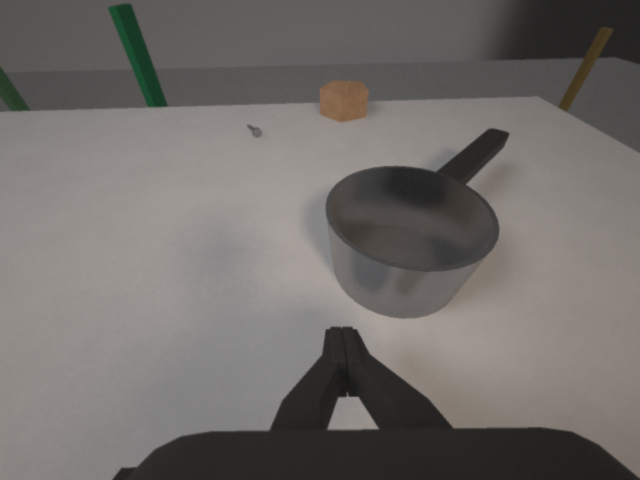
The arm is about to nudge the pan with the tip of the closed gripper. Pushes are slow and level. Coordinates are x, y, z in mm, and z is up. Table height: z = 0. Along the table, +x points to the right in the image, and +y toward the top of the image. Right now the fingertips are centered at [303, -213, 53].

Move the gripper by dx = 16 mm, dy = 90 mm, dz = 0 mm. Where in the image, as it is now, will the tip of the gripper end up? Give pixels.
[357, 223]

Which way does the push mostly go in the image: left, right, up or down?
up

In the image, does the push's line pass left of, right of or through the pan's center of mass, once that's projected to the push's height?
Left of it

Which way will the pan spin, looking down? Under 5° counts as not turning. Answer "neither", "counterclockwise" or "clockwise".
clockwise
